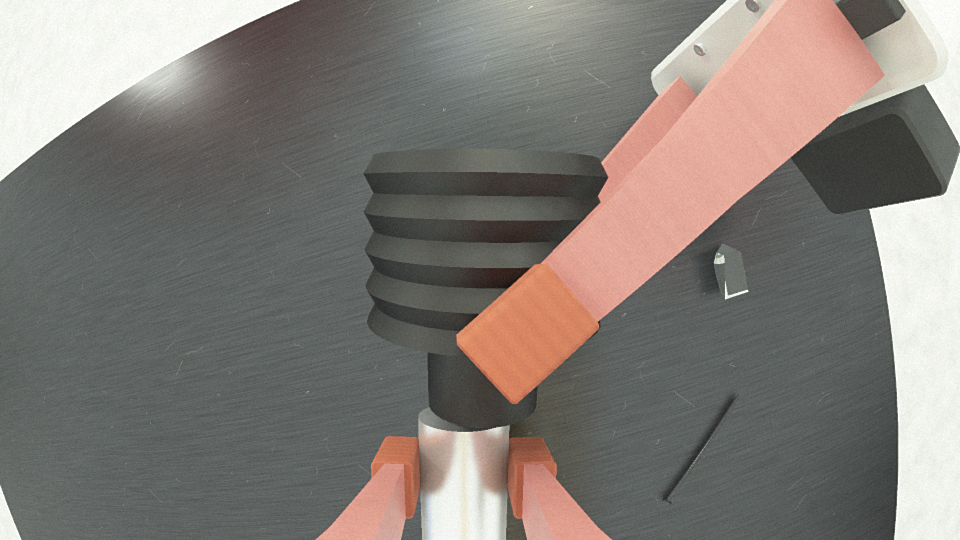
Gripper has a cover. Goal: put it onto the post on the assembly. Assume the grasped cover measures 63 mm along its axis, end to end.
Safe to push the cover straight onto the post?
No. Tilt the cover's back end 9° further from the camera, pivoting on its leading end. Move the cover 0.0049 m to the left. Then push it straight on.
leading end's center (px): (482, 402)
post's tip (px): (463, 415)
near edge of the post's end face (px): (462, 431)
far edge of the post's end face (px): (464, 402)
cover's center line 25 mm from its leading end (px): (483, 312)
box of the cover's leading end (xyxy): [428, 381, 536, 428]
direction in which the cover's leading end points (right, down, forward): [-0.01, 0.98, 0.18]
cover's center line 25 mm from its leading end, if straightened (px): (483, 309)
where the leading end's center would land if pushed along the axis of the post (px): (482, 415)
